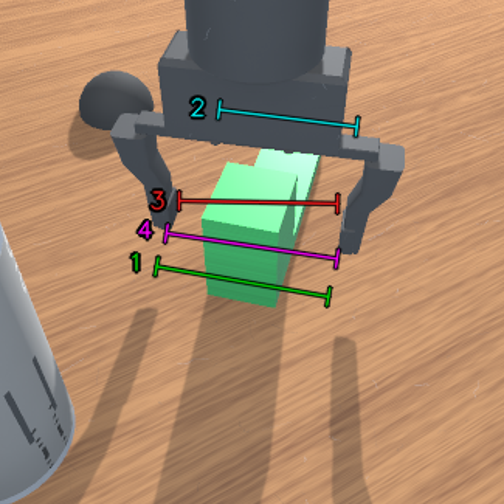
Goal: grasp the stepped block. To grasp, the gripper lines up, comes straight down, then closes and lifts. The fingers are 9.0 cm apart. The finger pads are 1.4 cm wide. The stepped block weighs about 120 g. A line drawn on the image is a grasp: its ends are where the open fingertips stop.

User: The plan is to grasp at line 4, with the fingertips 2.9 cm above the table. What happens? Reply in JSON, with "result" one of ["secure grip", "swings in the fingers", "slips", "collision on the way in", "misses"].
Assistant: {"result": "secure grip"}
